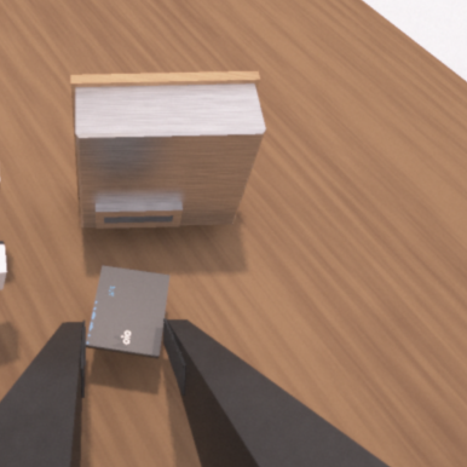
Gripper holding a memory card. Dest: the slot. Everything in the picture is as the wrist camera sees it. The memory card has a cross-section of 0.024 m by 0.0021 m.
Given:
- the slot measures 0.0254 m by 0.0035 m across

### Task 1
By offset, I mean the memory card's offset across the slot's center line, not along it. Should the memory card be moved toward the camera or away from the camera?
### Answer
toward the camera
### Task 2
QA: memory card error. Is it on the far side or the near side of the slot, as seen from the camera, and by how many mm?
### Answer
Far side, 1.8 mm
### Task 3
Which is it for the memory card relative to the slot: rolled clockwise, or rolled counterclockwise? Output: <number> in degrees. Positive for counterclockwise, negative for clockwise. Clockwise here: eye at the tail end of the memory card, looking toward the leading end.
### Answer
0.0
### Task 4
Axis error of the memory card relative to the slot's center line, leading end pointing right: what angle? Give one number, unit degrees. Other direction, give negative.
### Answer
11.2
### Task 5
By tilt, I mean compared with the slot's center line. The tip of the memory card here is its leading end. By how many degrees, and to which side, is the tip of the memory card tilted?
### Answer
11.2° to the right
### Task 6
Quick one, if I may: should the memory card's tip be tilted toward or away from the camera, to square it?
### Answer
Toward
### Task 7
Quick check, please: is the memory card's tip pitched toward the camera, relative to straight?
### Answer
No
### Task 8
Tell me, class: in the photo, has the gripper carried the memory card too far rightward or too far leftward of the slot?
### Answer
It has carried it too far leftward.
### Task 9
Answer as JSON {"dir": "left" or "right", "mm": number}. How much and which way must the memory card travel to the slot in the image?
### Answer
{"dir": "right", "mm": 2.3}
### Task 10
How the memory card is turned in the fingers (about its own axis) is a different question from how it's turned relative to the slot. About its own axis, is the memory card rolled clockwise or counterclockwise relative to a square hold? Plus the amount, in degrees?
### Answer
0.1° clockwise
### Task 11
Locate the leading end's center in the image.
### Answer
(135, 271)
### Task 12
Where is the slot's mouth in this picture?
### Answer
(138, 219)
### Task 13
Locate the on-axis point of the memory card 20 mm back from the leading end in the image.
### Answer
(127, 320)
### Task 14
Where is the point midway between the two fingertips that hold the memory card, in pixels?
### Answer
(124, 331)
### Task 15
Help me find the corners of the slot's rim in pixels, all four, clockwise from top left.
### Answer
(104, 217), (173, 215), (172, 221), (104, 223)
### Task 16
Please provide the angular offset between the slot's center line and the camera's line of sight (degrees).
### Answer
51.2
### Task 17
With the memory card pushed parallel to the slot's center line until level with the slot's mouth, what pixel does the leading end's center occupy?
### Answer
(132, 223)
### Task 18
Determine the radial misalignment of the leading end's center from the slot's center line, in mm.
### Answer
2.9
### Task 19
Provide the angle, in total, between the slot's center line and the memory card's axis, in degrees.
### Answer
11.4
